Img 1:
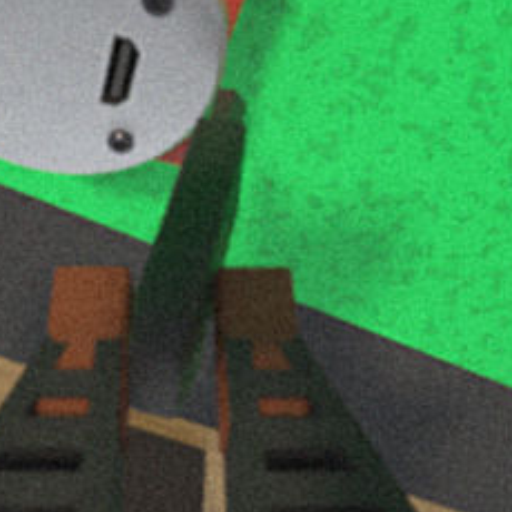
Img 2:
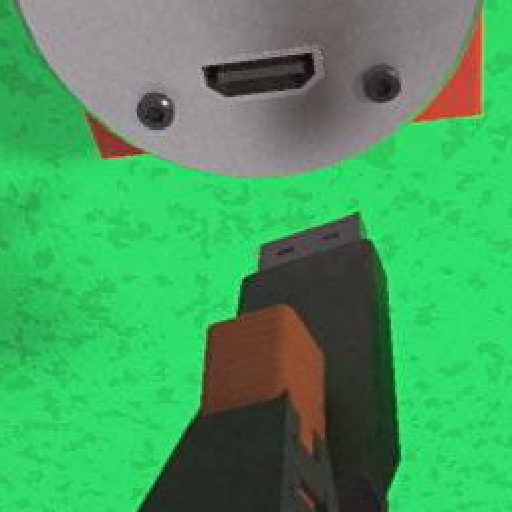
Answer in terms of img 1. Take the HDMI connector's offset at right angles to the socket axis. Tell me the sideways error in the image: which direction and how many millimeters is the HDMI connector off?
Right, 18 mm
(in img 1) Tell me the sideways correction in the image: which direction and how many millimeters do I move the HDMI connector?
Left, 18 mm
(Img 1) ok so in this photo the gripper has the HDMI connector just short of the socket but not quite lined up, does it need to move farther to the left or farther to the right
farther to the left
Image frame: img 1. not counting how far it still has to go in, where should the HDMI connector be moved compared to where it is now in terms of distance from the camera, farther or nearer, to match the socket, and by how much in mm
farther, 2 mm
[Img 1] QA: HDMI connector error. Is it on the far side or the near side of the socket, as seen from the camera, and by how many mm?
Near side, 2 mm
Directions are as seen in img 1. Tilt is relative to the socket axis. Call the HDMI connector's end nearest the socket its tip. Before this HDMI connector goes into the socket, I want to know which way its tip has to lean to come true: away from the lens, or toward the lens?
Toward the lens
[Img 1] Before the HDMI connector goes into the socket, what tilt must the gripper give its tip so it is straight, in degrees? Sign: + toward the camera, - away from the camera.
+2°
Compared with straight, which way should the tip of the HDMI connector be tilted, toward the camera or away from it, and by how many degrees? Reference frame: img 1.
Toward the camera, 2°
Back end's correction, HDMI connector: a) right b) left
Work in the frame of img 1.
a
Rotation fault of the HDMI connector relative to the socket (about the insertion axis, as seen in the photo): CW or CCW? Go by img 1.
CCW
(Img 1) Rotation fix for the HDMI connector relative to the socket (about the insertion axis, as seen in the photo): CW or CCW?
CW
